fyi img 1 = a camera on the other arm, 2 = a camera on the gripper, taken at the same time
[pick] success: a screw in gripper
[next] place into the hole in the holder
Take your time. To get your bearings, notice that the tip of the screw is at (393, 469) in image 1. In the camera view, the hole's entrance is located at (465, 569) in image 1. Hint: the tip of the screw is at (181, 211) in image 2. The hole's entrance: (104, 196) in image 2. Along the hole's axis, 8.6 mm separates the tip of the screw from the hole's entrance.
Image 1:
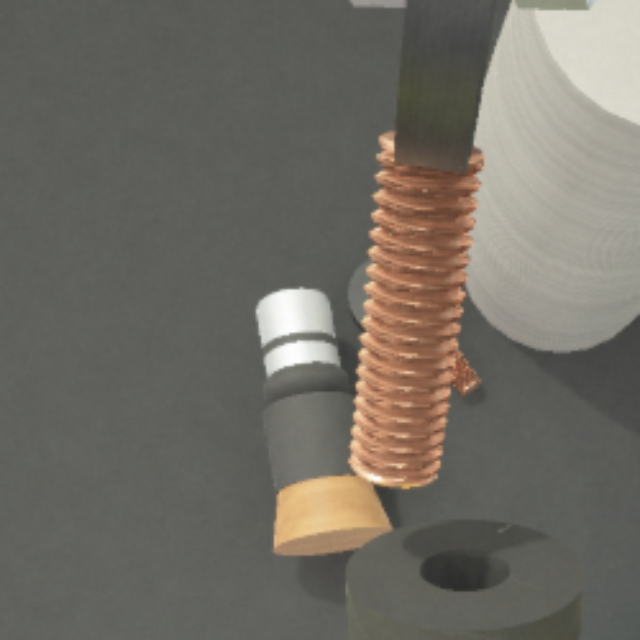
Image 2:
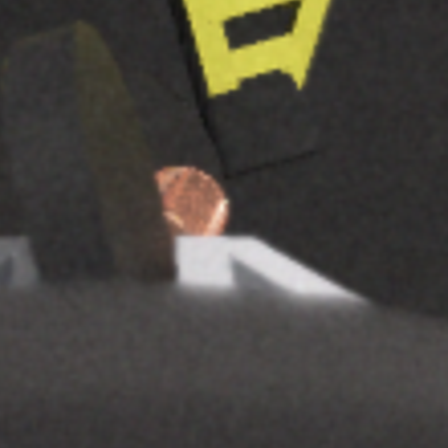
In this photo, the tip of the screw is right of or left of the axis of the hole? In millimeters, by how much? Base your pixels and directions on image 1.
Left, 6.2 mm

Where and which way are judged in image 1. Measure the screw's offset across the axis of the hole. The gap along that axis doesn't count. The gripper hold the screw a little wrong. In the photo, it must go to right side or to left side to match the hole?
Right side

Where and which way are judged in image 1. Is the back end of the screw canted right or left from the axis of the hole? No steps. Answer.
Right

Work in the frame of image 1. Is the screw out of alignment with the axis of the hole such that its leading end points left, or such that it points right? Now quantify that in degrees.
Left, 8°

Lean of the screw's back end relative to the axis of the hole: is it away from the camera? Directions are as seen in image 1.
No

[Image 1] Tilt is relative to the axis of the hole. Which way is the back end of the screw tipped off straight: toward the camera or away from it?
The back end is tipped toward the camera.

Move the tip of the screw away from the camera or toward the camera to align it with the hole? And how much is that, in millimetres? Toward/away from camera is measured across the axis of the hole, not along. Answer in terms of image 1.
Toward, 2.1 mm

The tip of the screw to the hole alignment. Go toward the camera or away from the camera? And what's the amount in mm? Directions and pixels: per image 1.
Toward, 2.1 mm
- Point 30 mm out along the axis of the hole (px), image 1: (468, 195)
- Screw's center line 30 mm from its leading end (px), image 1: (443, 56)
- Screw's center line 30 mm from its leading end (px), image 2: (133, 271)
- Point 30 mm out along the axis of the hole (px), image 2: (104, 246)
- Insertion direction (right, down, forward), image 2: [-0.01, -0.17, 0.99]
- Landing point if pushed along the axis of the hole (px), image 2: (177, 199)
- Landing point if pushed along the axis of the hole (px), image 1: (397, 559)

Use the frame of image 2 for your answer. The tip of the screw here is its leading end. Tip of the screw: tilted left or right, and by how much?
Right by 9°

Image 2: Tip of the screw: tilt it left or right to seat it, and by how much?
Left by 9°
